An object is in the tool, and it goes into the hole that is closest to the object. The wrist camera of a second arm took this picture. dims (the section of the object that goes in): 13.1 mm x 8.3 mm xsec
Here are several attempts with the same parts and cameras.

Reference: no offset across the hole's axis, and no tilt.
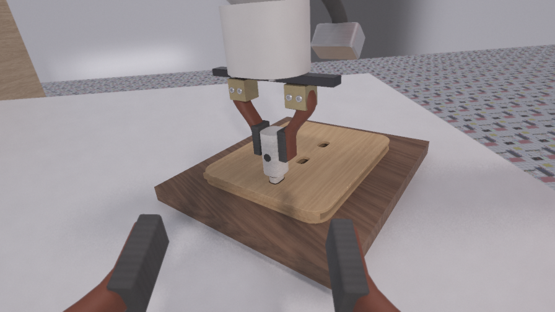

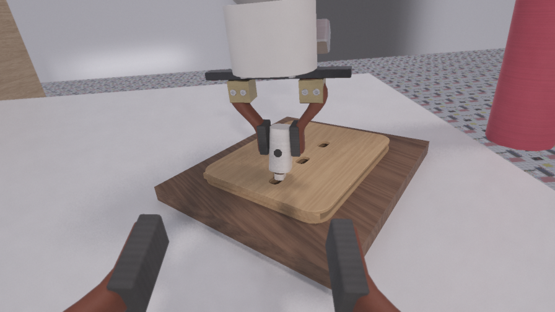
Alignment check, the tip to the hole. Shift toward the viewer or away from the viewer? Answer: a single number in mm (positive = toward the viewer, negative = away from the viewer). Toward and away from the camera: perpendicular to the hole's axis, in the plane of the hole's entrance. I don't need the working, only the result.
1.2
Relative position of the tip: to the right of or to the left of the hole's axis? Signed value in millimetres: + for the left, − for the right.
-2.9

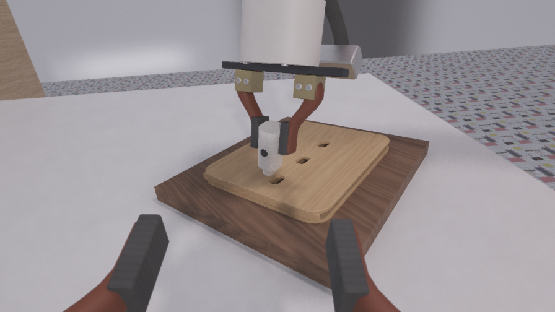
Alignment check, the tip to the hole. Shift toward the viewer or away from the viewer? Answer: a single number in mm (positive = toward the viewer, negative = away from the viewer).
6.8
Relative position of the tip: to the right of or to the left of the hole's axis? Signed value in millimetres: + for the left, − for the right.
5.3

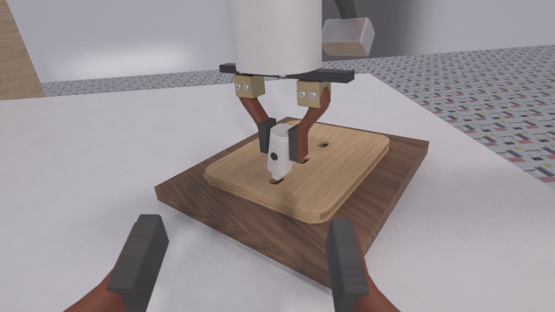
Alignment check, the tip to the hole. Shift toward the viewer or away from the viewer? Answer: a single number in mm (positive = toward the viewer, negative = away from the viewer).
-0.3
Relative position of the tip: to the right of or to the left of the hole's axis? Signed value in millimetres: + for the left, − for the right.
-1.8

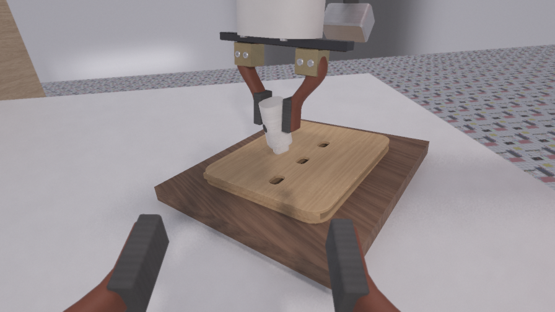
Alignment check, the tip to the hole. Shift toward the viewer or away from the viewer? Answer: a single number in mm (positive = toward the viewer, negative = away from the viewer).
7.7
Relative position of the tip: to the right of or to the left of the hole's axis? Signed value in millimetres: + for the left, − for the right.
-5.5

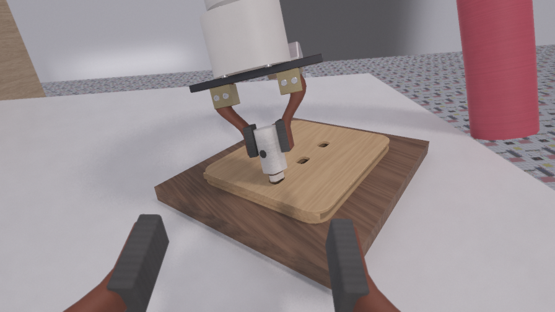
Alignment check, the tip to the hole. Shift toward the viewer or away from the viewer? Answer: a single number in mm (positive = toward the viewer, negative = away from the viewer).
-1.6
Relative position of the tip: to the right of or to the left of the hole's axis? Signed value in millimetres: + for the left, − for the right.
-0.5

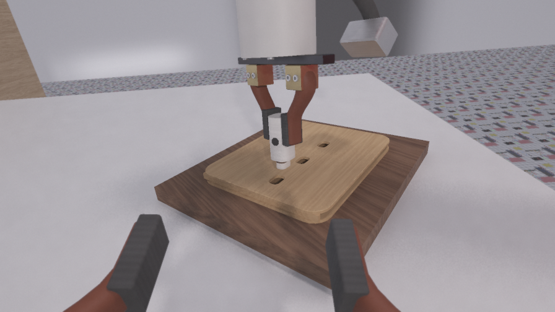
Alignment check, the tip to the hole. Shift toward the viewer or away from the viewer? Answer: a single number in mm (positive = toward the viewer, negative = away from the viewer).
6.4
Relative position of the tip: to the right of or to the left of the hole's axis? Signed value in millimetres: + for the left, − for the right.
-6.6

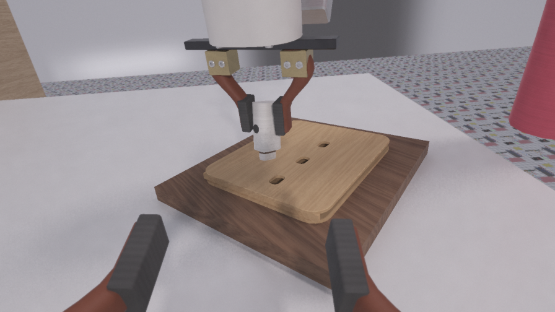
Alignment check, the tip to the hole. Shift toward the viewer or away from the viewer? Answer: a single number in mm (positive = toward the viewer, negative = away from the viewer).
-6.6
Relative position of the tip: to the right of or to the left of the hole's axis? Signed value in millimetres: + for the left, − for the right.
6.0
